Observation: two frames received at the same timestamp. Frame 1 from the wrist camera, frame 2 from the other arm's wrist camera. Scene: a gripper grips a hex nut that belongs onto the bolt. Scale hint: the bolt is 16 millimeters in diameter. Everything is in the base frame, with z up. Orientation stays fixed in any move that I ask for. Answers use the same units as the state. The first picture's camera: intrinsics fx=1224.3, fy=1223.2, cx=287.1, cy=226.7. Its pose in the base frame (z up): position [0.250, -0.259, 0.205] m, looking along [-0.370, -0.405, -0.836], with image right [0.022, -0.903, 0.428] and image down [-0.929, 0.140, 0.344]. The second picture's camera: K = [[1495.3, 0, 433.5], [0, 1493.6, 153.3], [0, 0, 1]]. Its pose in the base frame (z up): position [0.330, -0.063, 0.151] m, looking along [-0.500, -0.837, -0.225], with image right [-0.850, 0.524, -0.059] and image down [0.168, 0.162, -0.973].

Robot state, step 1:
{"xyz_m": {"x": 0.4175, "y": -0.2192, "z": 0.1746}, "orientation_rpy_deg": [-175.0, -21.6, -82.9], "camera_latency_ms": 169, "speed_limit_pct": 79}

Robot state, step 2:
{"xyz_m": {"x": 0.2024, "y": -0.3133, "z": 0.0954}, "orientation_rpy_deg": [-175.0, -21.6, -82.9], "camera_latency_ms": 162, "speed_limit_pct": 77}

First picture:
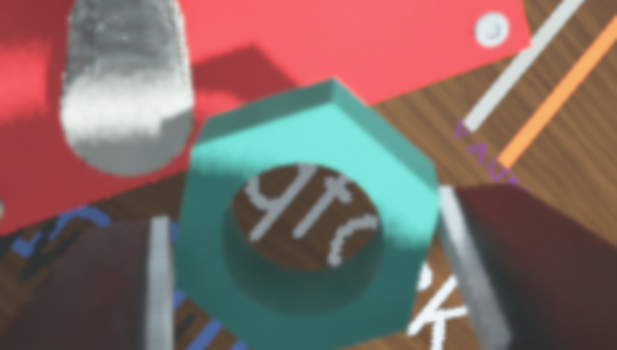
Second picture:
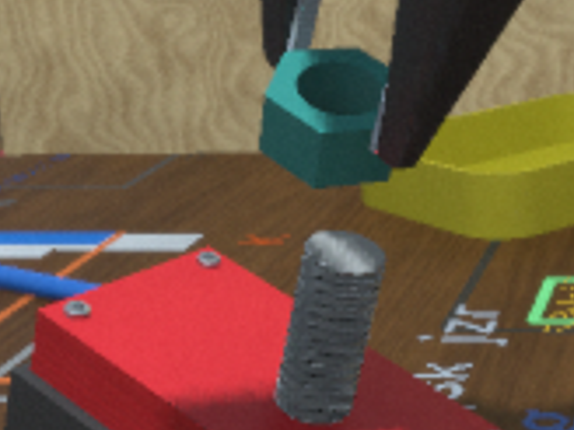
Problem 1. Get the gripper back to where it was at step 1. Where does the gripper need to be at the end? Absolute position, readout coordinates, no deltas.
{"x": 0.4175, "y": -0.2192, "z": 0.1746}
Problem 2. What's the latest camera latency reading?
162 ms
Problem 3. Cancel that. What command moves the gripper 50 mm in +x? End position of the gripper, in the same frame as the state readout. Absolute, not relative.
{"x": 0.2524, "y": -0.3133, "z": 0.0954}
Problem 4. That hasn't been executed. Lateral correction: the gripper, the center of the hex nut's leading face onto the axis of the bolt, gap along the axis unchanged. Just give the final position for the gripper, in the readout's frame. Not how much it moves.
{"x": 0.2074, "y": -0.2942, "z": 0.0897}
